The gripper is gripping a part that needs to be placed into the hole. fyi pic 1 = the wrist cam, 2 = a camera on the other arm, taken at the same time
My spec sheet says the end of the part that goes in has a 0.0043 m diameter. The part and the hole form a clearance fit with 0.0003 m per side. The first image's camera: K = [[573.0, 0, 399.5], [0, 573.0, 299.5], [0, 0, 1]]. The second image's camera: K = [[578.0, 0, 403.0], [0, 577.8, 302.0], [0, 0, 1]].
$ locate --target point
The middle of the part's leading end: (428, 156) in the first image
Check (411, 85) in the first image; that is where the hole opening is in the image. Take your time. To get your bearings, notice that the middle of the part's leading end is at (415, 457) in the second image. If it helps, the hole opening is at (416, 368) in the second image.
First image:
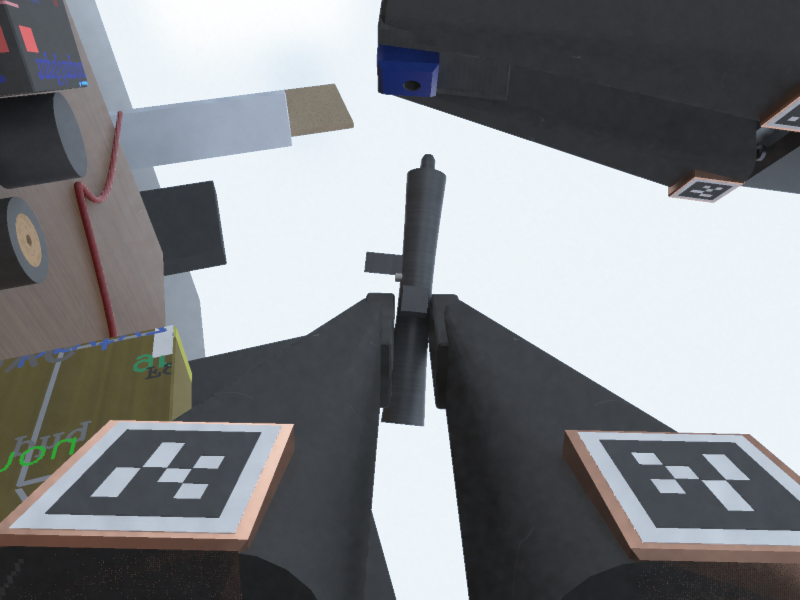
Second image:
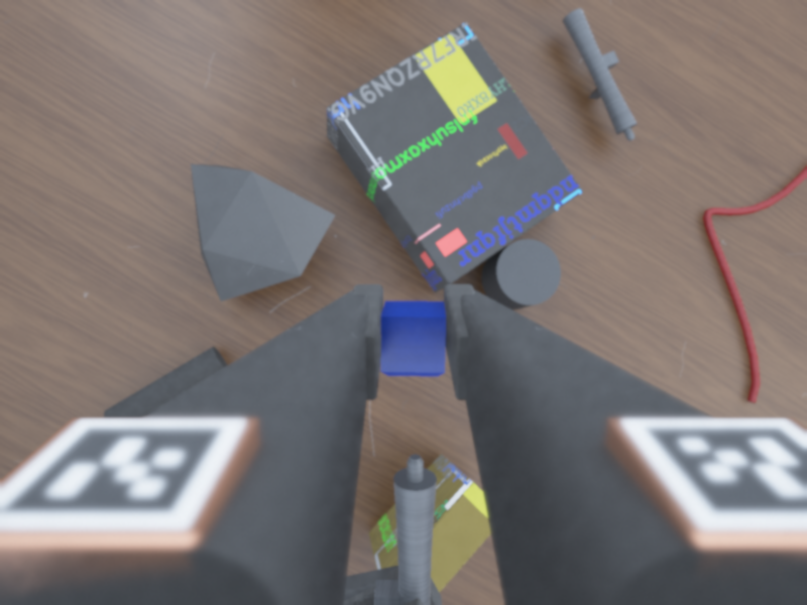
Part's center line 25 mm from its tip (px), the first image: (420, 238)
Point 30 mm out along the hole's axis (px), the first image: (406, 180)
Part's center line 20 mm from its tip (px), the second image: (414, 523)
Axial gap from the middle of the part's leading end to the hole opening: 22 mm
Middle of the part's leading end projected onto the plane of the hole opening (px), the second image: (415, 376)
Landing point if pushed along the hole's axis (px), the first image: (432, 86)
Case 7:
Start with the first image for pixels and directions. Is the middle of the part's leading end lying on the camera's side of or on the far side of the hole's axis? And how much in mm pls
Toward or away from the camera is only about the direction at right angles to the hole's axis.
0 mm
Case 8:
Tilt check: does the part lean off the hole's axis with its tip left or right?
Right
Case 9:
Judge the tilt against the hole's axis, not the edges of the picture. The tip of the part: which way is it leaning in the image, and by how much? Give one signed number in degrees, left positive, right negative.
-2°
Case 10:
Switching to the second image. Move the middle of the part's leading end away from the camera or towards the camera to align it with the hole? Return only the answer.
Away
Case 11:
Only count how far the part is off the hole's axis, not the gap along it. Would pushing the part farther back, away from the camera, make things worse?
No
